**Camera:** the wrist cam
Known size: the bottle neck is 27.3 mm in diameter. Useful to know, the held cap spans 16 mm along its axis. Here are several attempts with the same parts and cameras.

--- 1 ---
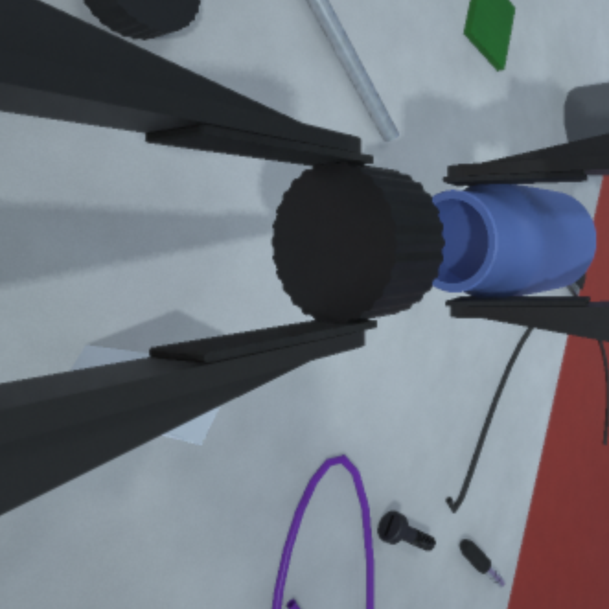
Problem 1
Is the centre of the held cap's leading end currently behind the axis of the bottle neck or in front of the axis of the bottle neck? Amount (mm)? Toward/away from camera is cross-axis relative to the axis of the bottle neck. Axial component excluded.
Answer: 0 mm
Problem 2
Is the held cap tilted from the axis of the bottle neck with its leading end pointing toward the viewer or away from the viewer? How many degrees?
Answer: 0°
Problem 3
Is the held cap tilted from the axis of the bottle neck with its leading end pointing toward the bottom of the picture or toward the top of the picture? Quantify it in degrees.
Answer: 0°
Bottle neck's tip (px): (451, 241)
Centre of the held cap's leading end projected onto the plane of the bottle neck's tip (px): (451, 241)

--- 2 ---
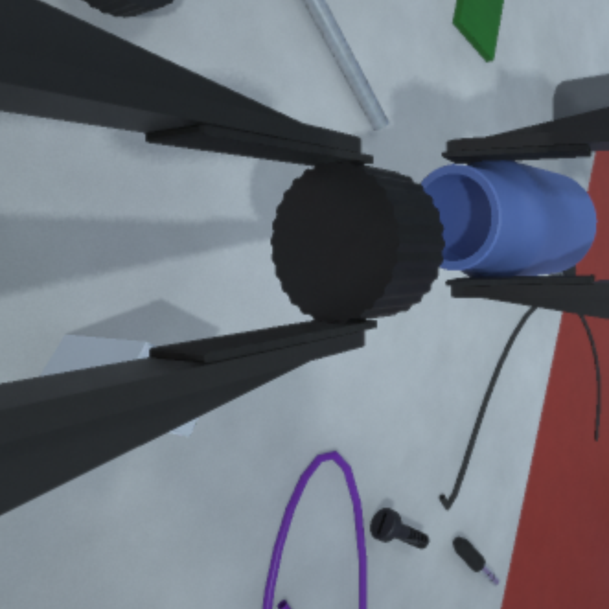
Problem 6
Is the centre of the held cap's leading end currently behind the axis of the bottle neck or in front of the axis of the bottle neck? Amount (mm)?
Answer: Behind, 4 mm
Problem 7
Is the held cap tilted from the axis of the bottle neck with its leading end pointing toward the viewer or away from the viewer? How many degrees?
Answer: 0°
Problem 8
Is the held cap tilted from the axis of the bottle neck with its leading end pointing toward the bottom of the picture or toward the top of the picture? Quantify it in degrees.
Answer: Down, 2°
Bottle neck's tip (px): (452, 217)
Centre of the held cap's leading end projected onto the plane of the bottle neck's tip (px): (438, 242)

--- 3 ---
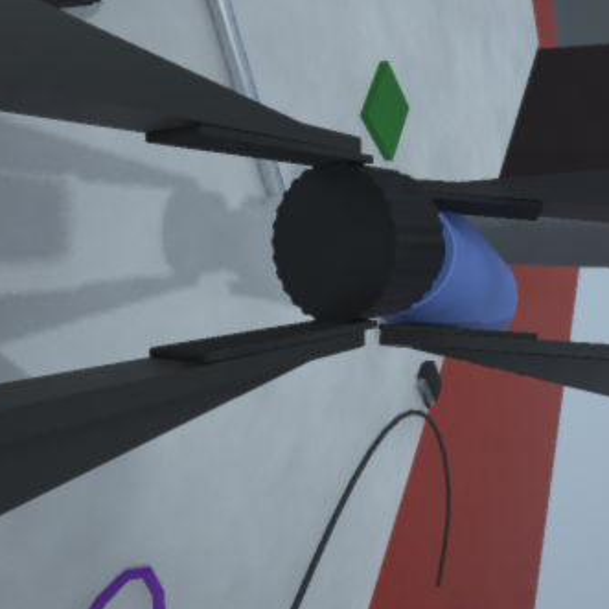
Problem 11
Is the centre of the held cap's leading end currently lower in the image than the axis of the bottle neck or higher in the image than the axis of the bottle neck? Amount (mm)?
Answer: 0 mm
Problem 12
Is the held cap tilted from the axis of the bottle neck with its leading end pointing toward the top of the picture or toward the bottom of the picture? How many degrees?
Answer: Up, 13°
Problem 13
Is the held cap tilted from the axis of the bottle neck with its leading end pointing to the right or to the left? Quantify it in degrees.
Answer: Right, 17°
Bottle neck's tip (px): (400, 253)
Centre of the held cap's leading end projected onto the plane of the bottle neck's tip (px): (400, 253)

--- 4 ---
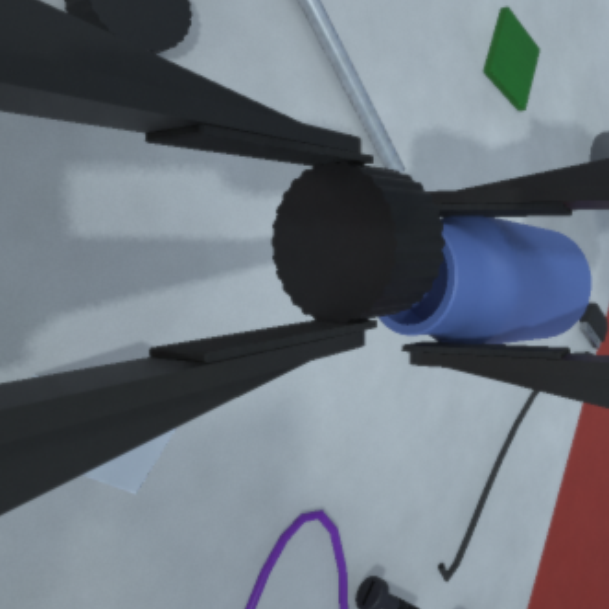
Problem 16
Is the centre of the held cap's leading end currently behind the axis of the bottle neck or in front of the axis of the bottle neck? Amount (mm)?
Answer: Behind, 1 mm
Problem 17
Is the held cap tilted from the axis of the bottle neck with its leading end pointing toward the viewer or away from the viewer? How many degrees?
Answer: Away, 4°
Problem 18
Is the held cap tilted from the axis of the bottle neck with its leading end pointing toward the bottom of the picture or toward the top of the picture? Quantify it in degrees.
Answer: Up, 5°
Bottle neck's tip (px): (408, 276)
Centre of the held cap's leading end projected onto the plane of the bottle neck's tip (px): (408, 245)
